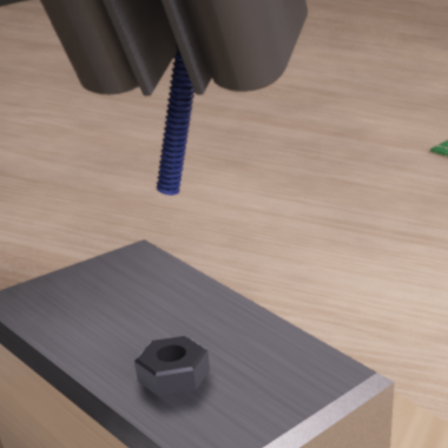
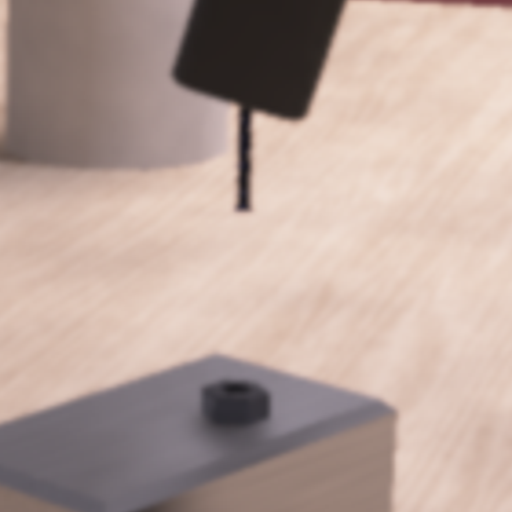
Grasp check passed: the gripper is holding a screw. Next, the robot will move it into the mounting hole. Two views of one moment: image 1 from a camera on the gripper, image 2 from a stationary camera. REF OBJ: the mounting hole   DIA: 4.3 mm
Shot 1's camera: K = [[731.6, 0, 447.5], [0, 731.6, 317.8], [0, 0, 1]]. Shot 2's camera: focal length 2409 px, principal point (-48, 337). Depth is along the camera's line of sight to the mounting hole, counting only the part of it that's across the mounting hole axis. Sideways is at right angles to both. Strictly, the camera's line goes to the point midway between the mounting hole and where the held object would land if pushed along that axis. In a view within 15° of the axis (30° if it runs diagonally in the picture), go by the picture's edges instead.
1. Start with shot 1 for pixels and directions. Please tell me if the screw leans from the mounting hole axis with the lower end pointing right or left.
left
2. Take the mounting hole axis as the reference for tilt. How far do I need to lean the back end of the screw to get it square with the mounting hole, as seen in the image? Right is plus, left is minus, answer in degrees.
-13°
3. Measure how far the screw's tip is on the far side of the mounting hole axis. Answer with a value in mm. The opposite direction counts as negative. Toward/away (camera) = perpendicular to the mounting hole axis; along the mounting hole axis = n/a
-1.0
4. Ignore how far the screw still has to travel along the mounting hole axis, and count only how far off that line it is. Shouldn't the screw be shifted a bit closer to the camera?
No
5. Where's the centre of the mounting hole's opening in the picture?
(171, 353)
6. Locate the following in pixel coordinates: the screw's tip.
(167, 190)
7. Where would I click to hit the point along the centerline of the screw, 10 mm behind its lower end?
(178, 117)
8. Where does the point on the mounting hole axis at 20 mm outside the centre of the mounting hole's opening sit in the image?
(153, 232)
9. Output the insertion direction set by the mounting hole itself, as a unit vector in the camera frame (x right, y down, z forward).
[-0.09, 0.83, 0.55]
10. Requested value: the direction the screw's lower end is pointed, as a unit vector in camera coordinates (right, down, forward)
[-0.32, 0.80, 0.50]
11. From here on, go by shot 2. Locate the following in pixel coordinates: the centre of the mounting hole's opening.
(236, 388)
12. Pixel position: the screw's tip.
(243, 211)
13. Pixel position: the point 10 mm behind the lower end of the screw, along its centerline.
(244, 142)
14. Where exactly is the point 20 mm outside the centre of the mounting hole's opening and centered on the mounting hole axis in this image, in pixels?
(240, 258)
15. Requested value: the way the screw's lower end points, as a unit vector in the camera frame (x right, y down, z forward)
[-0.01, 1.00, 0.06]
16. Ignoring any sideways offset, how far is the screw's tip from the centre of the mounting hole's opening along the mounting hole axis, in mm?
26.3 mm
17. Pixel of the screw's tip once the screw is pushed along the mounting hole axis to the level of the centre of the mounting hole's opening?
(237, 383)
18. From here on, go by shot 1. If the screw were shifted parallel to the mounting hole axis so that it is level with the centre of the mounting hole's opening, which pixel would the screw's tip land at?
(189, 354)
